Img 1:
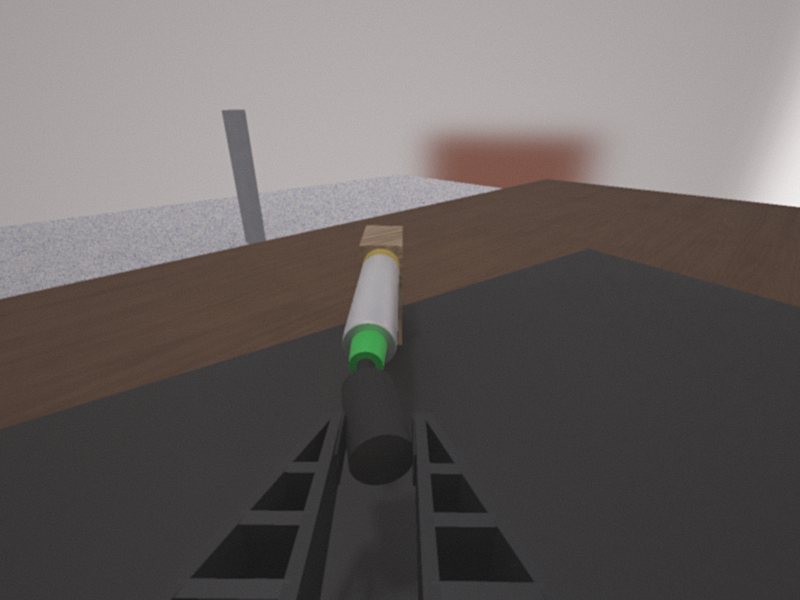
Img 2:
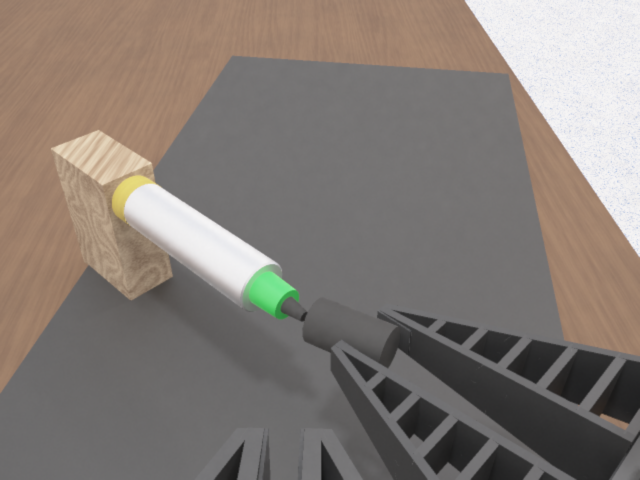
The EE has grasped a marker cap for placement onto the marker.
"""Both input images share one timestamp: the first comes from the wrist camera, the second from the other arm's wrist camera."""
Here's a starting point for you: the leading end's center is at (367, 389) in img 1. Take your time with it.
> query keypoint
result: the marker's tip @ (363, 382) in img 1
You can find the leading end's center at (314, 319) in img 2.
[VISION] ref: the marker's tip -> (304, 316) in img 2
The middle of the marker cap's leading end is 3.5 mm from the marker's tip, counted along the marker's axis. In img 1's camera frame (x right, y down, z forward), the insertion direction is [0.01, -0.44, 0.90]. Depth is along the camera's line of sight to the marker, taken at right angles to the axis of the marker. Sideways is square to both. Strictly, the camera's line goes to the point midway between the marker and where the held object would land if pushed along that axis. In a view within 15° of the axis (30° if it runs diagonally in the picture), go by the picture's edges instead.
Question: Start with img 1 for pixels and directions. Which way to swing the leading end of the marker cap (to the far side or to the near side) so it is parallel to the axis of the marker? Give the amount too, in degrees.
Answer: 4° to the near side

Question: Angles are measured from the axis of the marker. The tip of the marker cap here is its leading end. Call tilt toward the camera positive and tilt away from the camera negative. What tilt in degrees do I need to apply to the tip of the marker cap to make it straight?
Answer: +4°
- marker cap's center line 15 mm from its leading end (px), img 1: (374, 421)
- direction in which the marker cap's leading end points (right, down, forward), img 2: [-0.86, -0.30, 0.42]
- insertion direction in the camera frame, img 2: [-0.73, -0.43, 0.54]

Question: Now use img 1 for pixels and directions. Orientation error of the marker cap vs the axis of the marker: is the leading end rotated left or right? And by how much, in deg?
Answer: 12° left
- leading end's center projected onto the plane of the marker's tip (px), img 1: (368, 382)
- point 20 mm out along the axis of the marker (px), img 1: (356, 427)
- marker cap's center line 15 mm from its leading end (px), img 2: (352, 335)
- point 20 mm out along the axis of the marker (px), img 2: (347, 346)
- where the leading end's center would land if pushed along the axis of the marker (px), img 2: (307, 314)
